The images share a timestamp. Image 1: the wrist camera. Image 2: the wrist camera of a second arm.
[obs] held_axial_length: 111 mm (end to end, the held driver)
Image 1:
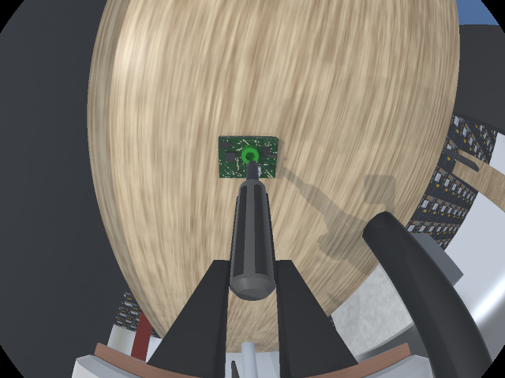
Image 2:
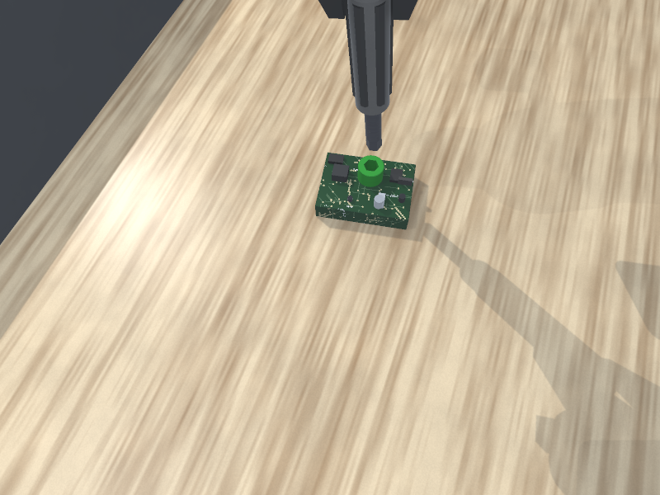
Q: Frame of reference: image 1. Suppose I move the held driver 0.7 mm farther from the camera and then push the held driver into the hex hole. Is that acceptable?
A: Not yet. That move goes the wrong way. Tilt the held driver's tail end 5° right and 4° closer to the camera, pivoting on its tip. Roll it 2° clockwise, as seen from its tail end. Shift the held driver 0.7 mm closer to the camera. Then guide it straight in.
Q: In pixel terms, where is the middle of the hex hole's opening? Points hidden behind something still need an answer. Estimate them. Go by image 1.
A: [250, 156]
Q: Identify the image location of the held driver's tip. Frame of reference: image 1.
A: [252, 164]
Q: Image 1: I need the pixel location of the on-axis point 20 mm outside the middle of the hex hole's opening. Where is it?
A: [251, 163]
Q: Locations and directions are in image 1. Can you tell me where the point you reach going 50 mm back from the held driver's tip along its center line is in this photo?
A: [252, 199]
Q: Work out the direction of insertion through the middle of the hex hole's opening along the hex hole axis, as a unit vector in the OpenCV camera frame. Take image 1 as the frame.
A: [-0.08, -0.47, 0.88]
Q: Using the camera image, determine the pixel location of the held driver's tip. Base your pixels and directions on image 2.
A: [374, 145]
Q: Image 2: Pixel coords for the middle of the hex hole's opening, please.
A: [371, 165]
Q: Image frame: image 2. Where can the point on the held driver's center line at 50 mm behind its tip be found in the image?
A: [372, 88]
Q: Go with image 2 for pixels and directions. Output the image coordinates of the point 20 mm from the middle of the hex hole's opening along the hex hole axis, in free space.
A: [373, 145]
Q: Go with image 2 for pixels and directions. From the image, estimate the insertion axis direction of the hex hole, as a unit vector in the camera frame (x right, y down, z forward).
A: [0.02, 0.44, 0.90]
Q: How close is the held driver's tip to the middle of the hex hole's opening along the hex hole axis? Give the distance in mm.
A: 20.6 mm
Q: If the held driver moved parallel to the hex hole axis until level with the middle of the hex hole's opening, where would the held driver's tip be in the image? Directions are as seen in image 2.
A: [371, 166]
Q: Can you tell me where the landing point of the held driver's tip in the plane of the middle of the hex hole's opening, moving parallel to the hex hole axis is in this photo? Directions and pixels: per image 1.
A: [250, 157]
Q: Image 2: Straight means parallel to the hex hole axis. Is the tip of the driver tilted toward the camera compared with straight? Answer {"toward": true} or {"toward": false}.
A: {"toward": false}
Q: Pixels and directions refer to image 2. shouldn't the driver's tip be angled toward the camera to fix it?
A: yes
